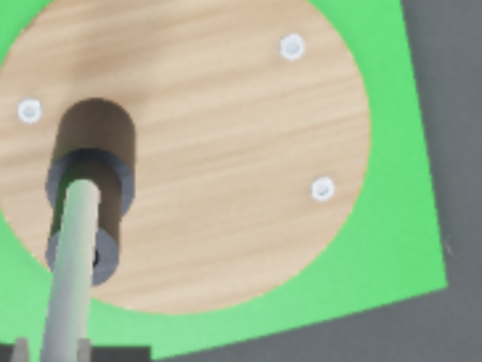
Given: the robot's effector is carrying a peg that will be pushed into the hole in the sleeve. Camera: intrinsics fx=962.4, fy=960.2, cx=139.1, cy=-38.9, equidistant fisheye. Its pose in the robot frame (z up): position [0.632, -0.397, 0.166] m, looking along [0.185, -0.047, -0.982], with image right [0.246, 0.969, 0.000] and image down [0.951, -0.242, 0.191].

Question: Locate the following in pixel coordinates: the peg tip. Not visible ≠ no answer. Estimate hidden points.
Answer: [83, 194]
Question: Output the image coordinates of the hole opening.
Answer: [82, 256]
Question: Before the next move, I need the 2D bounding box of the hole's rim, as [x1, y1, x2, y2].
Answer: [65, 242, 99, 270]
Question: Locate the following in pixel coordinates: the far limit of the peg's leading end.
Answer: [81, 208]
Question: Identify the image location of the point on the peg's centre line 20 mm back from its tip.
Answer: [73, 269]
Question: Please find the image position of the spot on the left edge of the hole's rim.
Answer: [65, 254]
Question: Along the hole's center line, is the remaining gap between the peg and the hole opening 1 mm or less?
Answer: Yes
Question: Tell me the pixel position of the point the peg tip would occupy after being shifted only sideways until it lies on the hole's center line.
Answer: [82, 257]
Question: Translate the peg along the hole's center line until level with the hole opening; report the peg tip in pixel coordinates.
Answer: [83, 193]
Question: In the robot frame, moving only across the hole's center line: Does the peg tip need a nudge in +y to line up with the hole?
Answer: No
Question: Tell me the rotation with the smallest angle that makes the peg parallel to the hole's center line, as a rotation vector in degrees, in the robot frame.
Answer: [0, 0, 0]
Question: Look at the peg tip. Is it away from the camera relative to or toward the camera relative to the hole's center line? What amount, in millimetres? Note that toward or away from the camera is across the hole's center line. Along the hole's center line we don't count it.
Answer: 9.3 mm toward
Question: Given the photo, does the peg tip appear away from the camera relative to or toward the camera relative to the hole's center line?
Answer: Toward
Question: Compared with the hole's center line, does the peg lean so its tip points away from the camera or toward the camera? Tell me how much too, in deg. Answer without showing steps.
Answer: 0°
